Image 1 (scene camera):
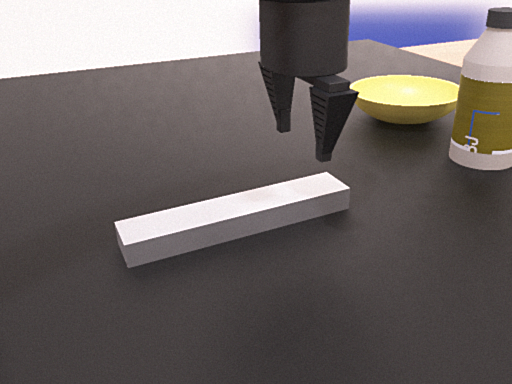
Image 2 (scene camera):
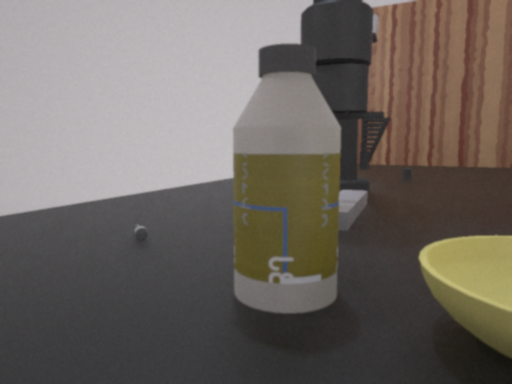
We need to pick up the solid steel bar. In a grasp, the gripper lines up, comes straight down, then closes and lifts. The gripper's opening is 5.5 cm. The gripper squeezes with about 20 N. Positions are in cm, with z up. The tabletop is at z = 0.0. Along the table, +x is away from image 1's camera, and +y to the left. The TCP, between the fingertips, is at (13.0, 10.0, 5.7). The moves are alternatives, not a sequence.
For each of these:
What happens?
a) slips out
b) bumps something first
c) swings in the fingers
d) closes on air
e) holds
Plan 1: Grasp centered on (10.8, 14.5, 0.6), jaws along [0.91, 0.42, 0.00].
e
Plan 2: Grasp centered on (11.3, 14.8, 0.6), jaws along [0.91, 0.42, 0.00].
e
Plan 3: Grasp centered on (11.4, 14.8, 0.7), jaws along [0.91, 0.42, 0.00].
e
